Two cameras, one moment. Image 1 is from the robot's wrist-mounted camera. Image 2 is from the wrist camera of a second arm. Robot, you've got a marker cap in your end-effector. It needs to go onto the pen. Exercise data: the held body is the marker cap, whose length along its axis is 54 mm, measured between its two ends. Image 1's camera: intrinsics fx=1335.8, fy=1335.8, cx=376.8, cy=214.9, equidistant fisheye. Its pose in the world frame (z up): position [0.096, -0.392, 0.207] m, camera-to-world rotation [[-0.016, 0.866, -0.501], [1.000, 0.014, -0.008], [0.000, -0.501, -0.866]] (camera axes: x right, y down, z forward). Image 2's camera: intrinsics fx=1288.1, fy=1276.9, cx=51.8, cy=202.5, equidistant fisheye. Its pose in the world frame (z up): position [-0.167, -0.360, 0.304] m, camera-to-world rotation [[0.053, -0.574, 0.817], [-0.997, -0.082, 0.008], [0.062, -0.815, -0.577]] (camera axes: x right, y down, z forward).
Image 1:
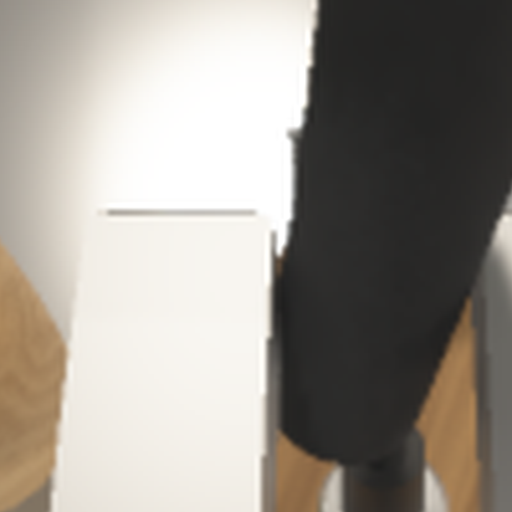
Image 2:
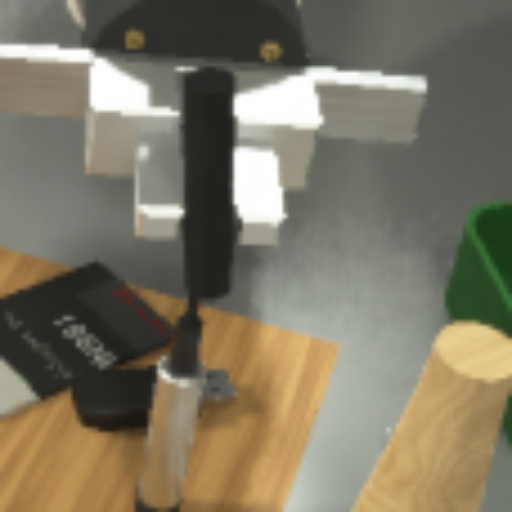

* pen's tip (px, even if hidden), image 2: (195, 291)
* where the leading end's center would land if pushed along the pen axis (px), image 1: (345, 402)
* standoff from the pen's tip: 1.8 mm
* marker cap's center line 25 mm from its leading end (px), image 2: (209, 196)
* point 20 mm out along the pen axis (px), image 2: (207, 221)
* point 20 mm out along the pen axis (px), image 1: (385, 270)
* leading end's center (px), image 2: (208, 285)
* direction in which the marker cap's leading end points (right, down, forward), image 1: [-0.12, 0.50, 0.86]
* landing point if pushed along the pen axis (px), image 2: (207, 292)
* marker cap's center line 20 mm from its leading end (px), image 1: (381, 253)
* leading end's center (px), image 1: (344, 392)
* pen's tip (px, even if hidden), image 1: (384, 403)
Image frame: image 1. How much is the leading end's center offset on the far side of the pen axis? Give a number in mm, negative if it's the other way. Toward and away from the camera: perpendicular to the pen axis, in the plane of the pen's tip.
0.1
